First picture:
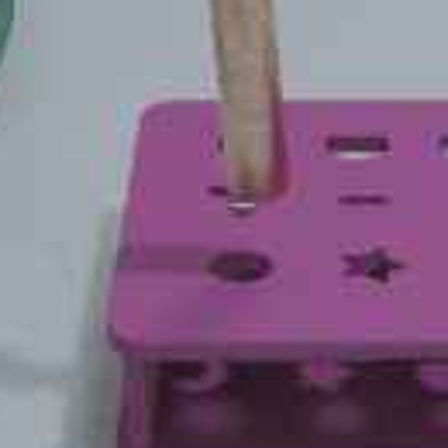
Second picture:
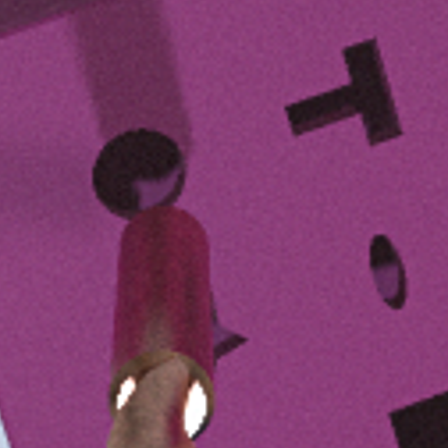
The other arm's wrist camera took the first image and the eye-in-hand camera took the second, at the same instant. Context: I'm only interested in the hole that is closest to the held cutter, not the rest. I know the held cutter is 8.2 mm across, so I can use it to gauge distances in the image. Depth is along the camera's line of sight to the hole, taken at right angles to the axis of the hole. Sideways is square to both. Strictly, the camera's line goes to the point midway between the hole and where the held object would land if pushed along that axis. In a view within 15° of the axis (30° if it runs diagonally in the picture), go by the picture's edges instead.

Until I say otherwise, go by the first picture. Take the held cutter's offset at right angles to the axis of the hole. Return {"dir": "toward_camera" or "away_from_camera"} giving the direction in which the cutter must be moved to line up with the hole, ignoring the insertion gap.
{"dir": "away_from_camera"}

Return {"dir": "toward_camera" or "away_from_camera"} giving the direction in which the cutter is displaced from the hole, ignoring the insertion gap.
{"dir": "toward_camera"}

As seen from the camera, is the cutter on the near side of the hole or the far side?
near

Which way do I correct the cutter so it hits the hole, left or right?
left

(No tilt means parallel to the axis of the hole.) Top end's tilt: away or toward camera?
toward

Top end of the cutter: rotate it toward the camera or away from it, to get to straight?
Away

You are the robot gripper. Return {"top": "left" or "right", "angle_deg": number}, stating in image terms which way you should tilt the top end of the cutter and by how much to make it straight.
{"top": "right", "angle_deg": 4}

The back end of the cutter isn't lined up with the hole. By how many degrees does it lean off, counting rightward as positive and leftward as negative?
-4°

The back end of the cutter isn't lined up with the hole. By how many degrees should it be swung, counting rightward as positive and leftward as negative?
+4°
